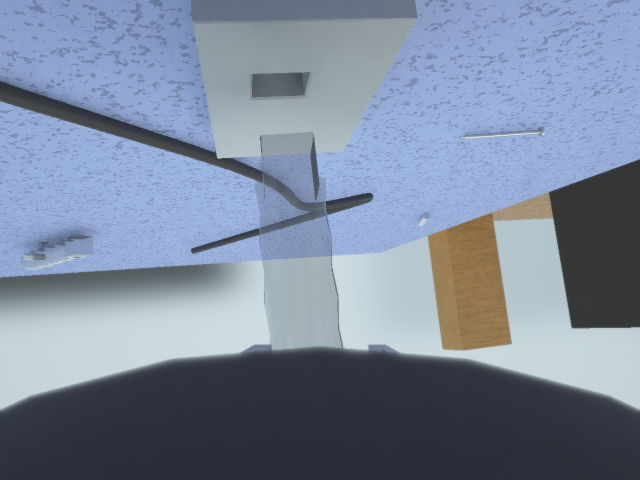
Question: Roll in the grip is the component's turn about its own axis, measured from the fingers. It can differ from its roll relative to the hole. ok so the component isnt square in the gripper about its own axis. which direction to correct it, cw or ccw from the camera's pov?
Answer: ccw
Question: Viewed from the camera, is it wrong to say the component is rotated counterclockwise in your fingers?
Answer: Yes
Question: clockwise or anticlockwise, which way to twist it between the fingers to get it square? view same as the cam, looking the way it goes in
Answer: anticlockwise
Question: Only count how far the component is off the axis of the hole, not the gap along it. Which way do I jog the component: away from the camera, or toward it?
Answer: away
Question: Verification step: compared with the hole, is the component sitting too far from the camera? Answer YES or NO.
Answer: NO
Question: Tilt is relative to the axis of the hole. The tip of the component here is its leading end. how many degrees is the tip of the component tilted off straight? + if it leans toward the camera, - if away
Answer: -5.2°
